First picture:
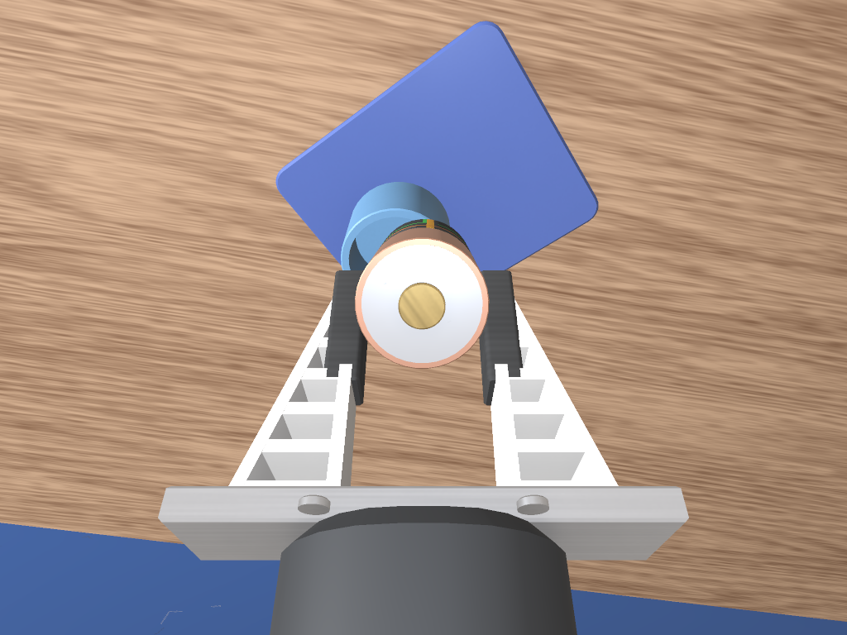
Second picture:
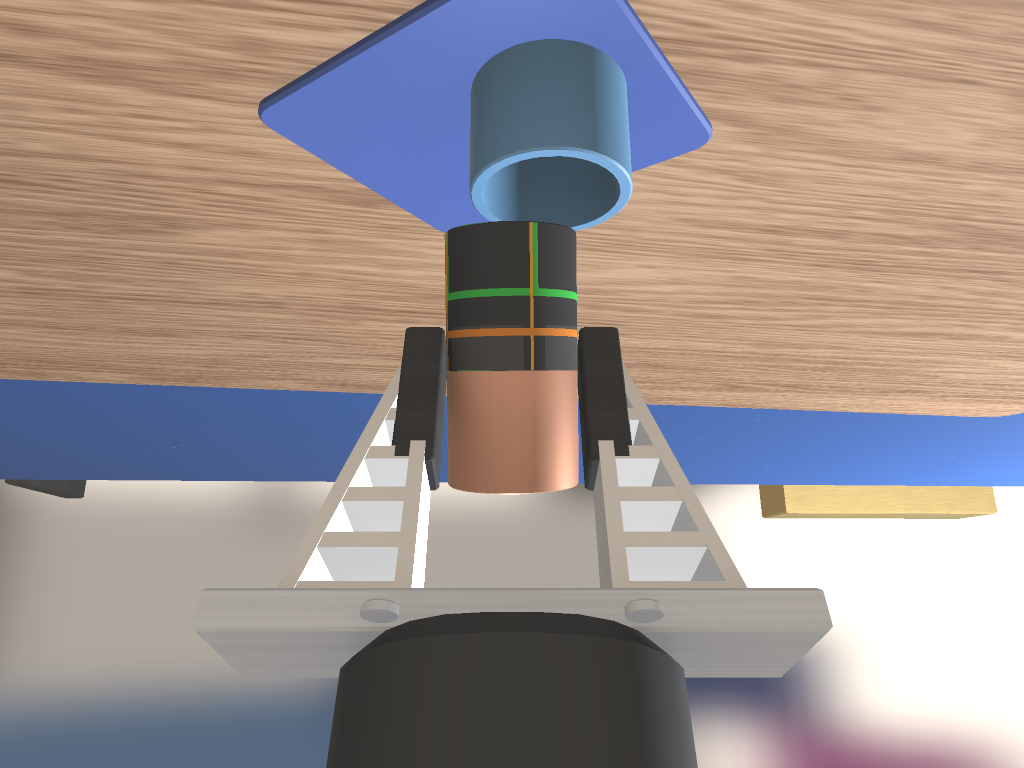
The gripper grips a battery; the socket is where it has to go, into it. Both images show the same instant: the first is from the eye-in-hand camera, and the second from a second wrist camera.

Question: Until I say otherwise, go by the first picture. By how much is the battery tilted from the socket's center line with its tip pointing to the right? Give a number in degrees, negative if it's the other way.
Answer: 1

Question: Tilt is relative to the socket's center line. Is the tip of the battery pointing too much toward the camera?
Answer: No

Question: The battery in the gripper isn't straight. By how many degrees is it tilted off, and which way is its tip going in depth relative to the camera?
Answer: 17°, tip away from the camera

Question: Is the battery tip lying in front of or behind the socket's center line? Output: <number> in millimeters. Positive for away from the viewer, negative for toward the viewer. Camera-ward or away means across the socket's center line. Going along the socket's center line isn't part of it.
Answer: -2.5

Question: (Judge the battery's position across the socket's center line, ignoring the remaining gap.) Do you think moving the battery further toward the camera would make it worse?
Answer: Yes
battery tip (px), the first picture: (424, 266)
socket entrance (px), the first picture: (396, 262)
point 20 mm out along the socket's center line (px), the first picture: (393, 295)
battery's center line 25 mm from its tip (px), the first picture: (423, 282)
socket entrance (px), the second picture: (550, 196)
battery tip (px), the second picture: (510, 233)
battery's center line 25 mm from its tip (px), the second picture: (511, 359)
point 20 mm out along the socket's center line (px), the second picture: (552, 289)
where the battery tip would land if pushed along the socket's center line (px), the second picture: (510, 201)
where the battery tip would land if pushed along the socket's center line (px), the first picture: (424, 255)
